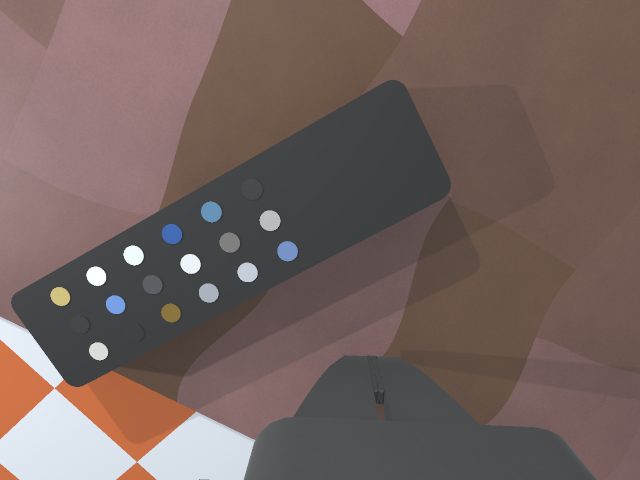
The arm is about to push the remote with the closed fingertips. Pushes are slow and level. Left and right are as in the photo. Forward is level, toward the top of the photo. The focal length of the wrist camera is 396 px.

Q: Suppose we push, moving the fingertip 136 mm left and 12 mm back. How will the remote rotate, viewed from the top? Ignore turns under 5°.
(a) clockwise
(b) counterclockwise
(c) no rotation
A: c

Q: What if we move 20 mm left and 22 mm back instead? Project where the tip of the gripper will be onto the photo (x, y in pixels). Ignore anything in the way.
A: (318, 411)

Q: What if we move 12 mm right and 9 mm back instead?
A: (401, 383)

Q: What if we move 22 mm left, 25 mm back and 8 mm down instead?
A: (315, 405)
